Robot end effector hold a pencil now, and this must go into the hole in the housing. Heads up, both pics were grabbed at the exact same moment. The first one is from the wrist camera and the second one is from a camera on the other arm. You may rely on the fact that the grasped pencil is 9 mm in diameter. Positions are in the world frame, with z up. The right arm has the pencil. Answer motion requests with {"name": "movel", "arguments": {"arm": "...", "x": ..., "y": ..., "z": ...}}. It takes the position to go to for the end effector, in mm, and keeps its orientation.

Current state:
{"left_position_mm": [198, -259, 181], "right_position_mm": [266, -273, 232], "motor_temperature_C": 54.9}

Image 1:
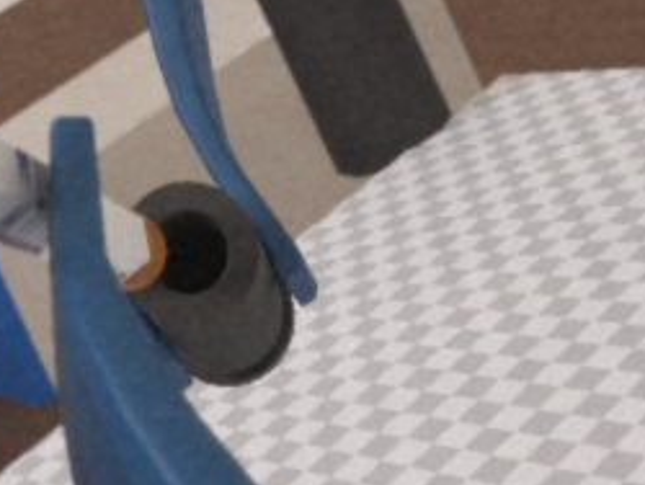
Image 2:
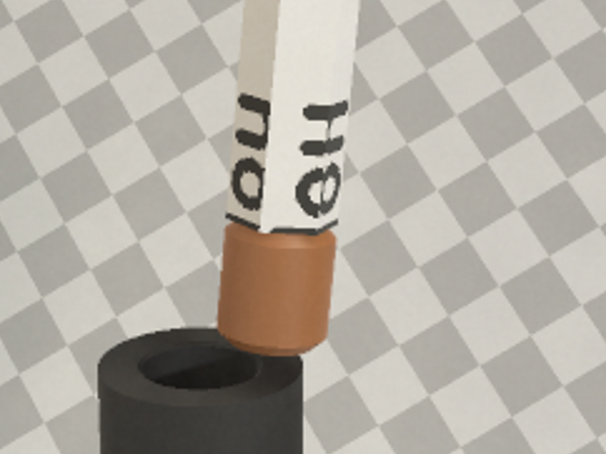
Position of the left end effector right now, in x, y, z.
[198, -259, 181]
